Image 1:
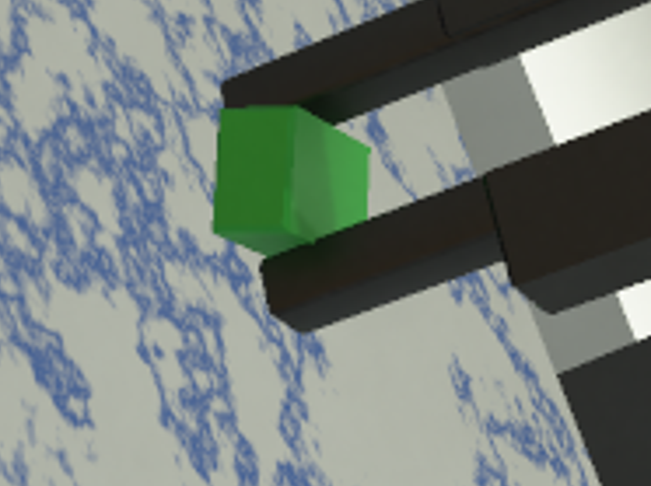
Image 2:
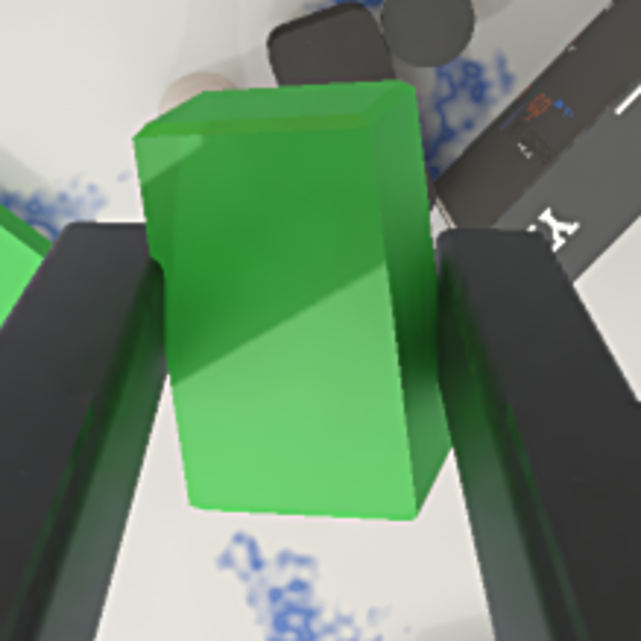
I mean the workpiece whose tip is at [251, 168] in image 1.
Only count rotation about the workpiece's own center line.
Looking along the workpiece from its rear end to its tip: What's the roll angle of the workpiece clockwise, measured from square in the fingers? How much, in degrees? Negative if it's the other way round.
-19
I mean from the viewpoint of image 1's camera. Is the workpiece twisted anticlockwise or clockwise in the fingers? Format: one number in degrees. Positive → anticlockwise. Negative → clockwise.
-19
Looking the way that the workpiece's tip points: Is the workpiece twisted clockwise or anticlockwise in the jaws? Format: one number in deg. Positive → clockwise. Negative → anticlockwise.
-19
